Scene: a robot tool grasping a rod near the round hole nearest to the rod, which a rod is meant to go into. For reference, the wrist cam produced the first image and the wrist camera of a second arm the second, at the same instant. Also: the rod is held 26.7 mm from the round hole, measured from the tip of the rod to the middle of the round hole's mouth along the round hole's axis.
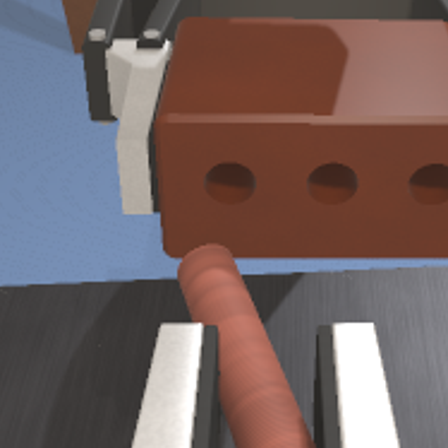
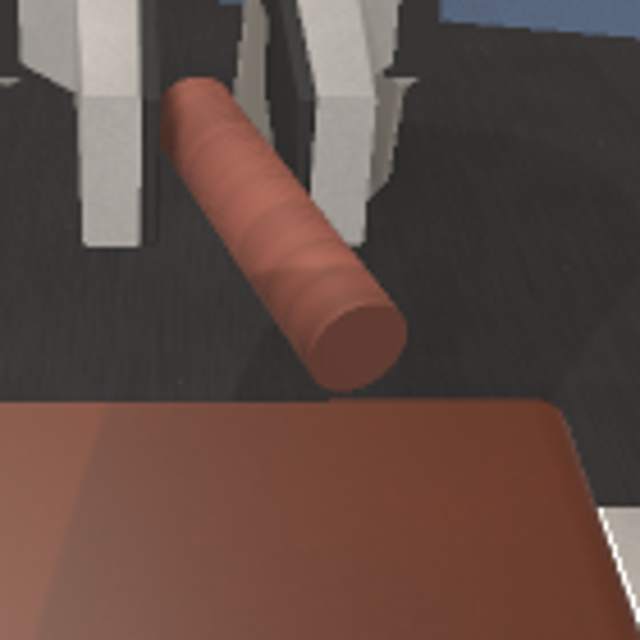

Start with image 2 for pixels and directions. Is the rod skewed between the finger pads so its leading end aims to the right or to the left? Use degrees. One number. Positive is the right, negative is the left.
19
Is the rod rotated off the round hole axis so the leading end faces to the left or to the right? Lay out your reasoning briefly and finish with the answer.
Leading end at (359, 347)
30 mm back along its center line: (248, 193)
If it were straight, that would be at (327, 185)
The difference has a component of 78.6 px to the left
At about 8.05 px/mm, that's 78.6 / 8.05 = 9.8 mm
Its tail end leans asin(9.8 / 30) = 19° that way, so its leading end points to the right
Answer: right
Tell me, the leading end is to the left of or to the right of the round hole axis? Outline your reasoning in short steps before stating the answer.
Leading end at (359, 347), round hole at (359, 539)
Gap along the axis ≈ 26.7 mm
Pushed straight in, it lands at (397, 543)
Its miss has a component of 37.2 px to the right
Scale that way ≈ 10.89 px/mm
Offset = 37.2 / 10.89 = 3.4 mm
Answer: right
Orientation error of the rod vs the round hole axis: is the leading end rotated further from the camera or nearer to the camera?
further
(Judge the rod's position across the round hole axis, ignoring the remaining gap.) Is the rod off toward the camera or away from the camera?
away from the camera
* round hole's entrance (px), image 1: (230, 183)
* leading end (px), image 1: (205, 267)
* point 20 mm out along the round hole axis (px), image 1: (225, 242)
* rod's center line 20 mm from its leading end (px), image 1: (234, 340)
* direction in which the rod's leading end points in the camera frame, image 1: [-0.36, -0.46, 0.81]
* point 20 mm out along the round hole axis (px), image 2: (333, 387)
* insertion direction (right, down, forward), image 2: [0.03, 0.48, -0.88]
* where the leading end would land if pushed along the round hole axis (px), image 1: (214, 185)
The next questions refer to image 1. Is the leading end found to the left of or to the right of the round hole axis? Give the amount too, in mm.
left, 3.5 mm
